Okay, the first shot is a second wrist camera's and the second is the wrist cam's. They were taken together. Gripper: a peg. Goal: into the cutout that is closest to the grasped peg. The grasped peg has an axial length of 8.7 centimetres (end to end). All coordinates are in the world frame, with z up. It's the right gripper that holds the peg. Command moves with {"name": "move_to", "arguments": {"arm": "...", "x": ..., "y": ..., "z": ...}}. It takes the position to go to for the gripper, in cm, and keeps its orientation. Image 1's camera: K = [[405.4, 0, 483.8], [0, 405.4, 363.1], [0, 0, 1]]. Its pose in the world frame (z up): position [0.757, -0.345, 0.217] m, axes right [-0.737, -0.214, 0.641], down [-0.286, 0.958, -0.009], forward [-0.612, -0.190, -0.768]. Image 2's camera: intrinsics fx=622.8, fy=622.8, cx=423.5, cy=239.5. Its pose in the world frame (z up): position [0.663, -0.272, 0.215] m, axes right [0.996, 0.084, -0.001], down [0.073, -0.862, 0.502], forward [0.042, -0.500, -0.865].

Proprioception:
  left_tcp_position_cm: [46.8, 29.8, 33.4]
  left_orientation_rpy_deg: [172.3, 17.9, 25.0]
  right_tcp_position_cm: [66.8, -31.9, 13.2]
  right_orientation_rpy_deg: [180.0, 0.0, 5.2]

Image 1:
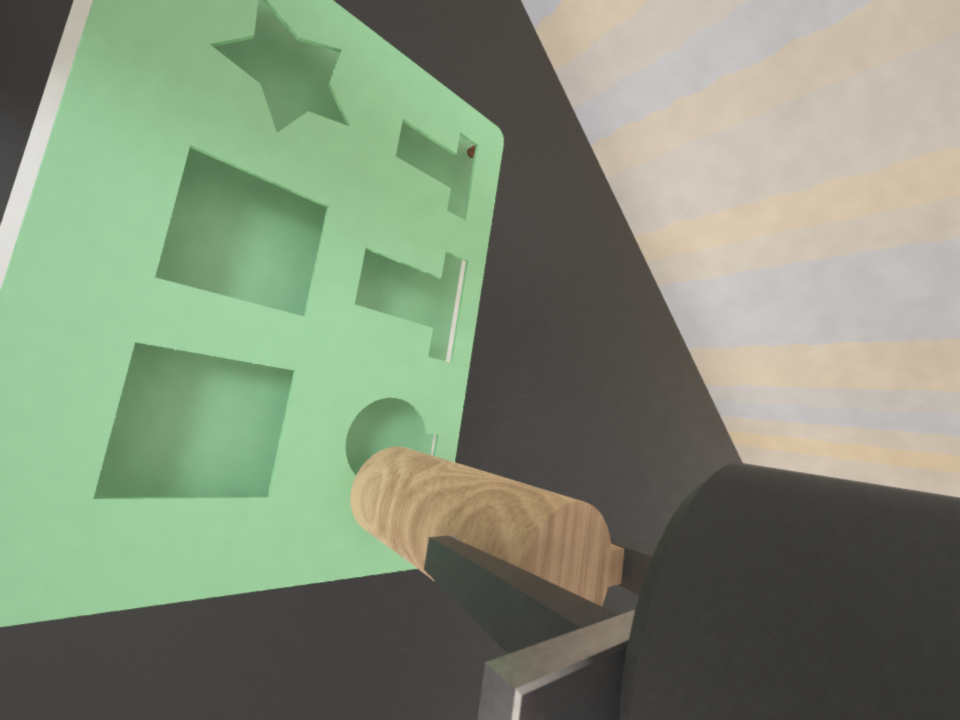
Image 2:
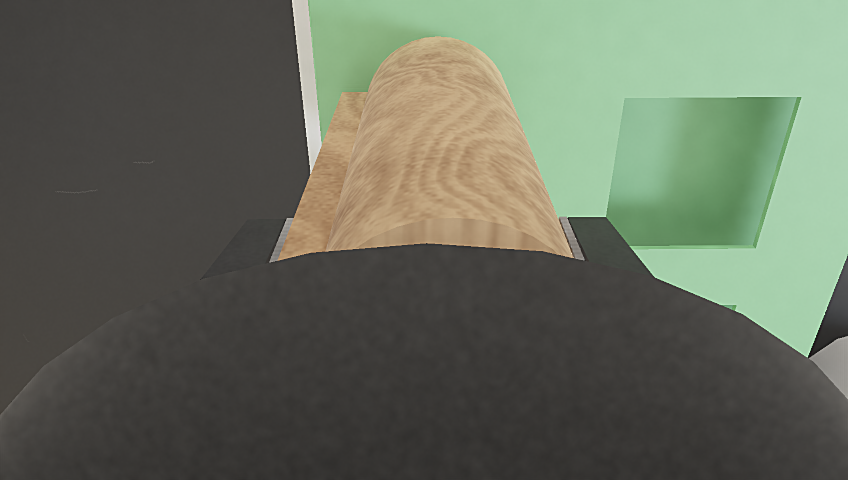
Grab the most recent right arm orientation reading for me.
[180.0, 0.0, 5.2]
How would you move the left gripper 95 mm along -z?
{"name": "move_to", "arguments": {"arm": "left", "x": 46.8, "y": 29.8, "z": 23.9}}
